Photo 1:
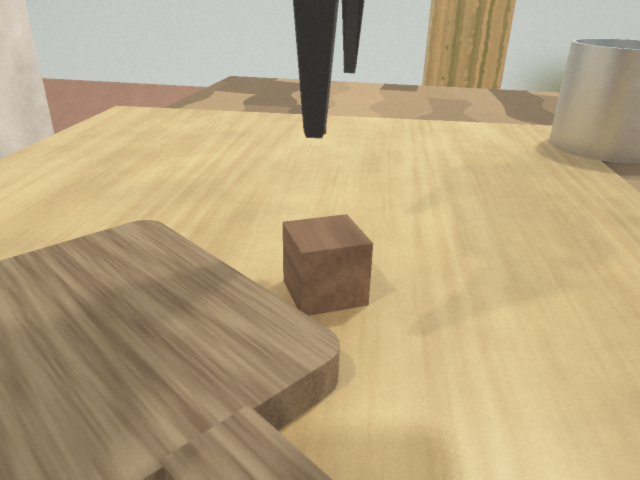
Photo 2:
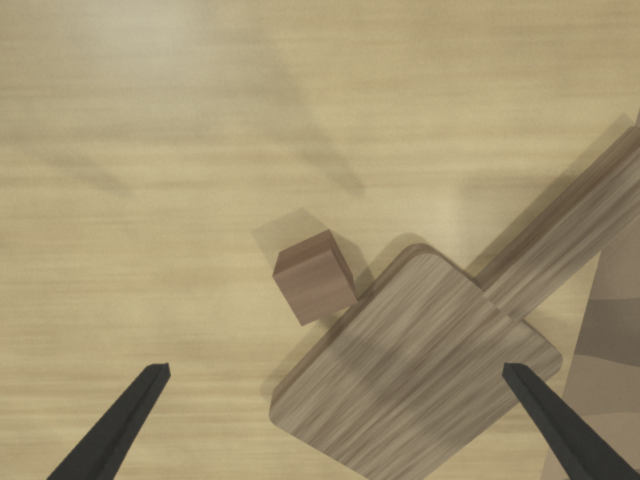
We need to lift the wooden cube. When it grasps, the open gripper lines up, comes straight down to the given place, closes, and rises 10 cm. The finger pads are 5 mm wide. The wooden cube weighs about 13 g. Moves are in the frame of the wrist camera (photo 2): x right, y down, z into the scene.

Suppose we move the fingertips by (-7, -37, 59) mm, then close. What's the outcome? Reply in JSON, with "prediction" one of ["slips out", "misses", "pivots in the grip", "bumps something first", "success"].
{"prediction": "slips out"}

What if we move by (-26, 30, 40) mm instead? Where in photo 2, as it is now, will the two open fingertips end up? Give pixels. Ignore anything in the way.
(148, 407) and (384, 407)

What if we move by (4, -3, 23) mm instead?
(210, 335) and (480, 334)
